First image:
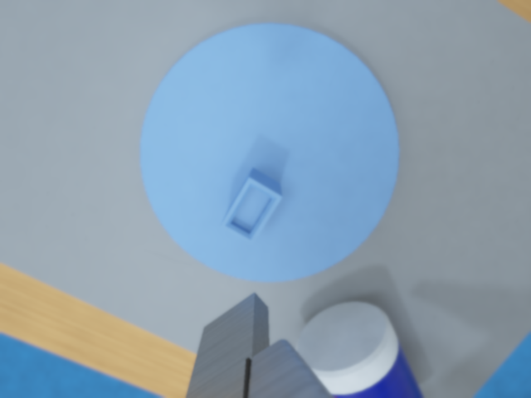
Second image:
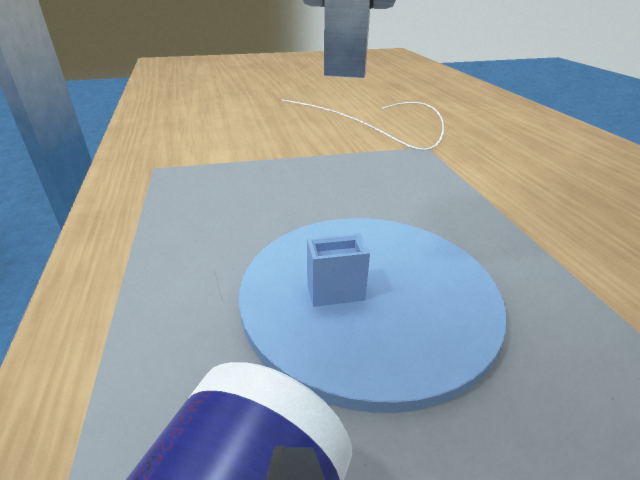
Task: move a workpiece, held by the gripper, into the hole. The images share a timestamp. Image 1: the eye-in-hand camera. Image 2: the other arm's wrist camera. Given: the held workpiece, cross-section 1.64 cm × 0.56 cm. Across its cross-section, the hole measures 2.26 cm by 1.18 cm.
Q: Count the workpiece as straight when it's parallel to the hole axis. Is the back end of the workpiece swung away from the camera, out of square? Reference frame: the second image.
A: No

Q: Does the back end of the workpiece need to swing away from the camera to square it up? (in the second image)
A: Yes

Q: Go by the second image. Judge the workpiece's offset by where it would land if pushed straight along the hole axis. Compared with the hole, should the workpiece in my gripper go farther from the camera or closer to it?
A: It should go farther from the camera.

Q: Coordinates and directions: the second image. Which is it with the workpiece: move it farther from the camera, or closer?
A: Move it farther from the camera, 2.2 mm.

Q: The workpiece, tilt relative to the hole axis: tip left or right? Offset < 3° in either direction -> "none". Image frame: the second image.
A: none

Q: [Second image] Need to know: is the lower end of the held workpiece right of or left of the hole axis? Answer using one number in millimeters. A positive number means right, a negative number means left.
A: -0.3

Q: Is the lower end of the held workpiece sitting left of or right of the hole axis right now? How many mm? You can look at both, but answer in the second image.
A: Left, 0.3 mm

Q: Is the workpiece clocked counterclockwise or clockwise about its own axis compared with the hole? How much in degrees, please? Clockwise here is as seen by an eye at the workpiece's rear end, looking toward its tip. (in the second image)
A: Clockwise, 21°

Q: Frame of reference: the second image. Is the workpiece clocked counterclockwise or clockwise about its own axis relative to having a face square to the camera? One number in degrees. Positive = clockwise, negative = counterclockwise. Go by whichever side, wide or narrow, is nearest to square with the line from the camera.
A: 7

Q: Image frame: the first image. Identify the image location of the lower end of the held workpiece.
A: (236, 316)

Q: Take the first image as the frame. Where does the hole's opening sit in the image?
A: (250, 212)

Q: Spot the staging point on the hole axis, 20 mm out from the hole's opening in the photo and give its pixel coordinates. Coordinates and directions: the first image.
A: (248, 224)

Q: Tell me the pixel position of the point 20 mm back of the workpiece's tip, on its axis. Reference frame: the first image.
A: (227, 380)

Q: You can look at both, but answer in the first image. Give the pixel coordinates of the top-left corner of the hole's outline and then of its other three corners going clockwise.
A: (251, 187), (272, 199), (249, 235), (229, 224)

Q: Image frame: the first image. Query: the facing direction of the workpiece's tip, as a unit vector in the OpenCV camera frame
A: [-0.01, -0.28, 0.96]

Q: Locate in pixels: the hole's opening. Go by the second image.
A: (337, 245)

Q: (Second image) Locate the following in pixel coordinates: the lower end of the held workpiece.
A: (344, 75)

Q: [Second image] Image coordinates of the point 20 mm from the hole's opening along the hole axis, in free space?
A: (339, 213)

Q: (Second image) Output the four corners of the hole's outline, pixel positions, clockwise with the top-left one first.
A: (314, 241), (355, 237), (361, 249), (318, 254)

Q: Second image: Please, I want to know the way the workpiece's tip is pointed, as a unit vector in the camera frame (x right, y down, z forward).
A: [0.00, 0.80, 0.60]

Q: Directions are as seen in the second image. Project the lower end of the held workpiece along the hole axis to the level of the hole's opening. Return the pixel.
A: (337, 247)

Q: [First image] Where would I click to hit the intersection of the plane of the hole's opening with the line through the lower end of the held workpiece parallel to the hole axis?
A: (253, 215)

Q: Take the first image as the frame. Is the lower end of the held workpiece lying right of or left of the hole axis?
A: Right

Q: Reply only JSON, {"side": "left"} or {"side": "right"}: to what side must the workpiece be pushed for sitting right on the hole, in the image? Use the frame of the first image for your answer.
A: {"side": "left"}
